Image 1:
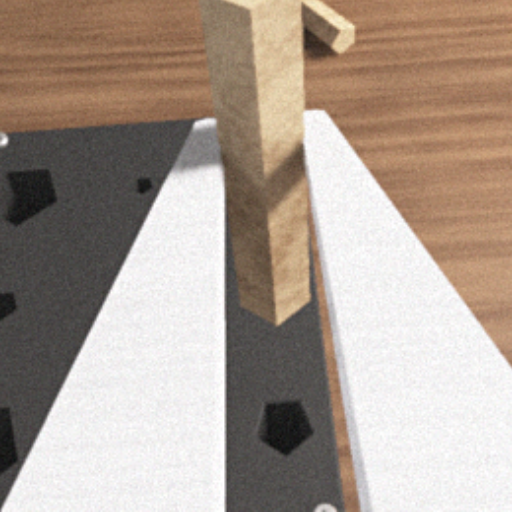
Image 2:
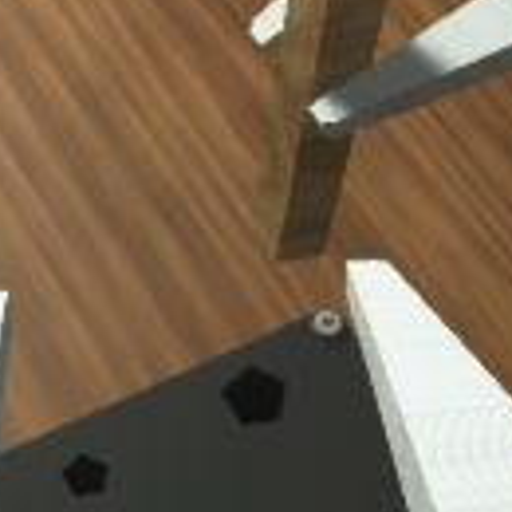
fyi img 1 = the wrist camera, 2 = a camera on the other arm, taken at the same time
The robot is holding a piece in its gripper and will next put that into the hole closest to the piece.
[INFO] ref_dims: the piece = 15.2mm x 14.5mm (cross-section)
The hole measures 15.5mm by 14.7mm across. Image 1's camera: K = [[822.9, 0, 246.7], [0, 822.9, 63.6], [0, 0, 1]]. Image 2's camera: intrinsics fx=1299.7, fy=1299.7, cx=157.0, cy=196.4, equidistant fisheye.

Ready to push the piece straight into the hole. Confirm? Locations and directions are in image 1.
Yes. It's lined up and straight, so guide it straight in.
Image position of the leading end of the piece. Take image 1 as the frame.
(274, 293)
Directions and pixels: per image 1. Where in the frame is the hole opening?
(283, 425)
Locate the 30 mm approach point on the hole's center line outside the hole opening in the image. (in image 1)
(279, 373)
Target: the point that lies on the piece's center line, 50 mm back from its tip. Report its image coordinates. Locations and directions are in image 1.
(261, 142)
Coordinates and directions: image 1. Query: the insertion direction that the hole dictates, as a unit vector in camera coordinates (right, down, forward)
[0.06, 0.73, 0.68]
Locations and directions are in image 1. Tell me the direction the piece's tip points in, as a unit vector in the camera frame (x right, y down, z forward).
[0.07, 0.73, 0.68]
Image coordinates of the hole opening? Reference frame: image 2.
(256, 396)
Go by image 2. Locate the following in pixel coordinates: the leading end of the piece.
(291, 231)
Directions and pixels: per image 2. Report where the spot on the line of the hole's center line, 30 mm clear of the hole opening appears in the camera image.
(270, 331)
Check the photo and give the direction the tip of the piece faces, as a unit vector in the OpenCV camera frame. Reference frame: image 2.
[-0.04, 0.59, 0.81]
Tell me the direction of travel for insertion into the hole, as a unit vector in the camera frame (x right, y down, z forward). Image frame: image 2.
[-0.03, 0.59, 0.81]
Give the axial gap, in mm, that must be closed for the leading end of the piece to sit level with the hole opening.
67.5 mm
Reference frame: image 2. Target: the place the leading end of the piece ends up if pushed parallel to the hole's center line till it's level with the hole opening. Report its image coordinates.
(256, 396)
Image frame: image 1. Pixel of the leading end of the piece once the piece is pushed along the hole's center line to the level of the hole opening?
(283, 425)
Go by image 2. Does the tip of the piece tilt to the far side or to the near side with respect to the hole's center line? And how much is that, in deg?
0°
